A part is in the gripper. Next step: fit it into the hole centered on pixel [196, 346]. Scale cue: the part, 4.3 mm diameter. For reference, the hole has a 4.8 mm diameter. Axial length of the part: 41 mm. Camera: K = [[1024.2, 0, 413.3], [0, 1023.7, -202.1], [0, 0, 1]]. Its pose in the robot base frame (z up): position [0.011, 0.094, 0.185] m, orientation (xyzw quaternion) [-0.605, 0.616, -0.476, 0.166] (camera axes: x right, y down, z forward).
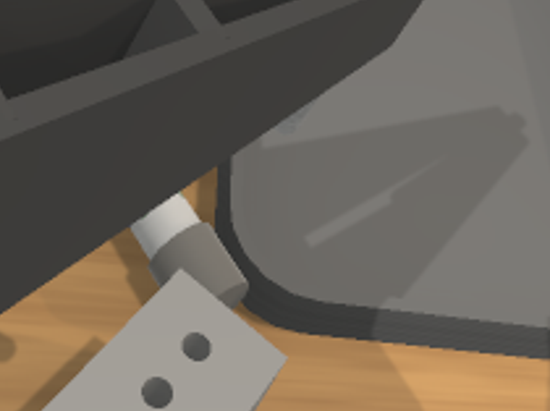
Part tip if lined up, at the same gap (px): (306, 151)
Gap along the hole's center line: 43.7 mm
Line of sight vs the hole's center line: 39.0°
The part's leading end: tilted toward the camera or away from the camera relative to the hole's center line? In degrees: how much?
Unclear from this view: somewhere between 17.0° toward and 14.0° away. A closer look or another angle would help.
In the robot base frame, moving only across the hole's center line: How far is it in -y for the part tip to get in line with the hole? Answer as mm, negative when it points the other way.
3.5
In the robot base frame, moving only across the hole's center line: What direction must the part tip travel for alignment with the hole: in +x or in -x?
-x
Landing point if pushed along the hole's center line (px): (173, 324)
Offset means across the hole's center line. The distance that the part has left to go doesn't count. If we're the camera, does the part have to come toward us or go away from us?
toward us
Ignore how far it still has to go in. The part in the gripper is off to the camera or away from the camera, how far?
Away from the camera, 1.3 mm.
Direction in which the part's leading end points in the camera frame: [-0.49, 0.78, 0.38]
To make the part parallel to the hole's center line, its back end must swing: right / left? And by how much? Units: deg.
Can't tell exactly from this view: probably between 9.0° left and 22.0° right. A closer look or another angle would help.
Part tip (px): (280, 128)
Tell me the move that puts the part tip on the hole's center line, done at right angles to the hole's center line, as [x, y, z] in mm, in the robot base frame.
[-3.6, -3.5, 0.0]
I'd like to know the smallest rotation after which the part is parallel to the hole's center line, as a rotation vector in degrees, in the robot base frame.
[-3, 3, 1]
